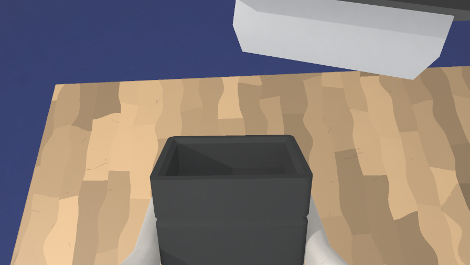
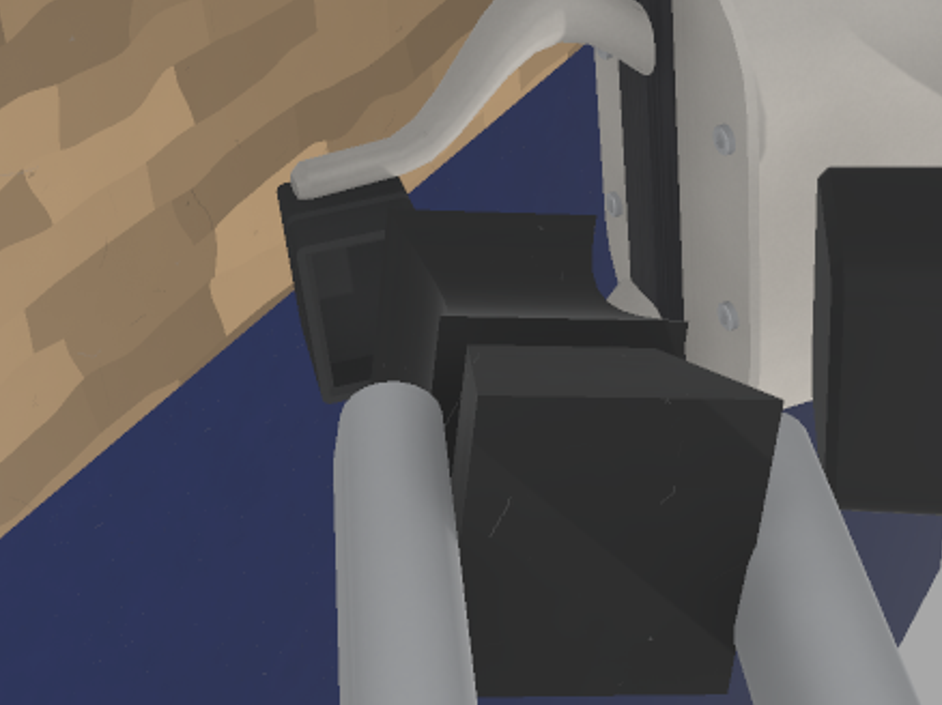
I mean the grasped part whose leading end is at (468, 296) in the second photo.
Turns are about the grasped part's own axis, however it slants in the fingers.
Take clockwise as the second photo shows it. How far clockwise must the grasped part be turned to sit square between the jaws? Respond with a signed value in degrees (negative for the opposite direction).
1
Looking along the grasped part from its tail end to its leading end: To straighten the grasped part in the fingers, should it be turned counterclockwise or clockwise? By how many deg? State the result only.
1 degree clockwise
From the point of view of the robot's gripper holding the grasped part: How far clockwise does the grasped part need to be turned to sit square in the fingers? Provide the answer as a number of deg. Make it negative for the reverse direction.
1
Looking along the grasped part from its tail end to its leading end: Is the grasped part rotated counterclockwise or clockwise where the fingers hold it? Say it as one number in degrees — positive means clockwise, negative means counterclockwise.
-1
